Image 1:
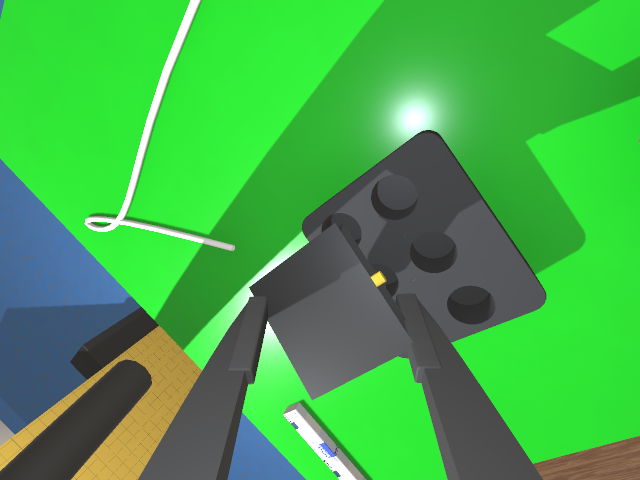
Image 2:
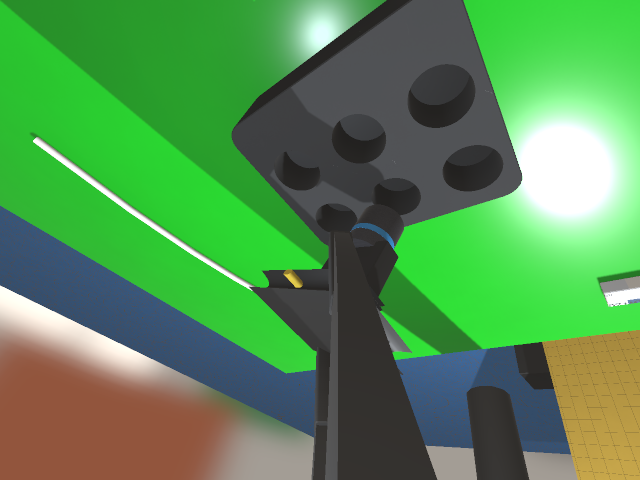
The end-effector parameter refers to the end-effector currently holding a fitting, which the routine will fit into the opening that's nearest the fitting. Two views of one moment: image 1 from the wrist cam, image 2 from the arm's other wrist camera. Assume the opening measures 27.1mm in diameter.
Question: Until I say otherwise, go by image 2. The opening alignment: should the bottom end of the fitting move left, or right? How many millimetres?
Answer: Right, 5 mm
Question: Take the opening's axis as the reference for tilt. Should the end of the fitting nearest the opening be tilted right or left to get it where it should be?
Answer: left
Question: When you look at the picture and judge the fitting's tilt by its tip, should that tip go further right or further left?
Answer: The tip should go further left.
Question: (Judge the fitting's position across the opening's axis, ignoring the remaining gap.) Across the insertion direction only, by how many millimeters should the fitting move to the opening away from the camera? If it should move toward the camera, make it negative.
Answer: -4 mm
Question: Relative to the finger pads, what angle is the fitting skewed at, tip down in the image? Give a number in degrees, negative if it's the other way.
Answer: -22
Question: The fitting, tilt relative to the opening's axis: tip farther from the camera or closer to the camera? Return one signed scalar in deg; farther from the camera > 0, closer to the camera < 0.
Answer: -4
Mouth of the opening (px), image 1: (377, 282)
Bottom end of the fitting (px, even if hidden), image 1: (366, 286)
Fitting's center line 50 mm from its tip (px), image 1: (339, 303)
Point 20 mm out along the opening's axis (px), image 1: (372, 297)
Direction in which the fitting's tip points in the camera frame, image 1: [0.40, -0.03, 0.92]
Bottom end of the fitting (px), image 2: (383, 220)
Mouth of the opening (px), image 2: (395, 197)
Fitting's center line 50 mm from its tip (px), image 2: (341, 292)
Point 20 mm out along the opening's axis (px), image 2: (393, 222)
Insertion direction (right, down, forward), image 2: [0.21, -0.72, 0.66]
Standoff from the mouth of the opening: 15 mm
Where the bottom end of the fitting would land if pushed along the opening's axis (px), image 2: (385, 202)
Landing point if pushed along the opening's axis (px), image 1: (371, 275)
